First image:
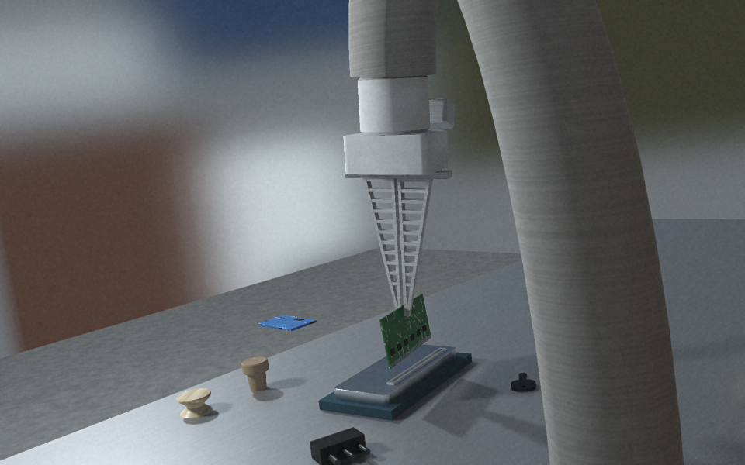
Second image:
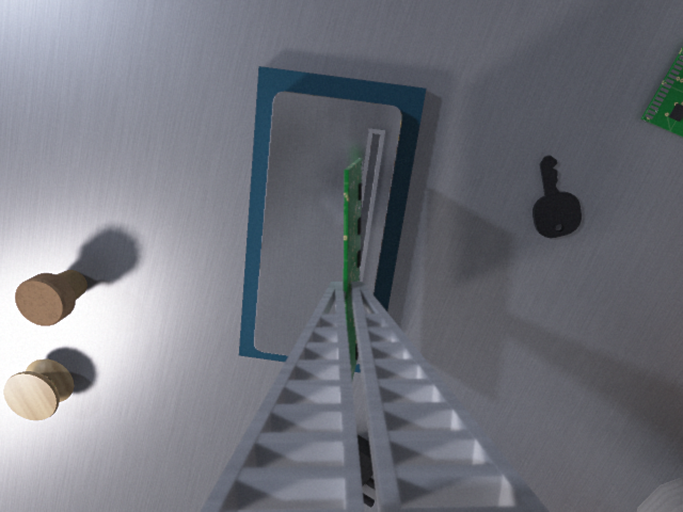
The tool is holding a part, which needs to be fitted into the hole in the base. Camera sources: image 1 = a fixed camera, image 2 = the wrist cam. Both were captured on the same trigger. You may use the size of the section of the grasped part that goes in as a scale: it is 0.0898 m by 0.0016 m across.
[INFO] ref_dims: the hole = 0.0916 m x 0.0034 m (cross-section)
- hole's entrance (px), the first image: [418, 364]
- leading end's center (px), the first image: [411, 352]
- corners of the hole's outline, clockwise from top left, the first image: [390, 381], [440, 348], [443, 348], [393, 381]
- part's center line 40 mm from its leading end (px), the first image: [402, 309]
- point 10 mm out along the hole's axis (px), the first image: [416, 353]
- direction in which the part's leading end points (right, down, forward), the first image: [0.20, 0.98, 0.09]
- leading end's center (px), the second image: [358, 261]
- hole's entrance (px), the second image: [361, 234]
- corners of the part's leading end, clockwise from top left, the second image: [358, 163], [362, 163], [358, 349], [355, 348]
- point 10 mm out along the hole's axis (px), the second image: [361, 240]
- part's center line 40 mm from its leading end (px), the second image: [346, 294]
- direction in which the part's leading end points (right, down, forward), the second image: [0.15, -0.28, 0.95]
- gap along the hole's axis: 14.0 mm
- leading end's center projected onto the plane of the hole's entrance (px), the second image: [359, 252]
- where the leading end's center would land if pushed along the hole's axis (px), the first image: [413, 367]
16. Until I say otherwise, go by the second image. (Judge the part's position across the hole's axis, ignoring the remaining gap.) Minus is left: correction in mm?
0.9 mm
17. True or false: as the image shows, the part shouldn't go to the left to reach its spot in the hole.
True
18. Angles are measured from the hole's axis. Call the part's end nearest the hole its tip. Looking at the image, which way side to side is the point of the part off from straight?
Right
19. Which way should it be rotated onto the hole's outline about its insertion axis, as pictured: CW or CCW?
CW
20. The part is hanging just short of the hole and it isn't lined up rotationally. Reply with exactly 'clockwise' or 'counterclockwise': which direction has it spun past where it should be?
counterclockwise
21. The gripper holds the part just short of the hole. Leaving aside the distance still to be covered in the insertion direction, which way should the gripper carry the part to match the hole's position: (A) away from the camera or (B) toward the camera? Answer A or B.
B
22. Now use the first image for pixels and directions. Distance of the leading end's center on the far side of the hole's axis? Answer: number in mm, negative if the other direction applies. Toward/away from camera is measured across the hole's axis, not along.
-7.3
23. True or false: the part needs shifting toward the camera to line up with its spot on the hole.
False
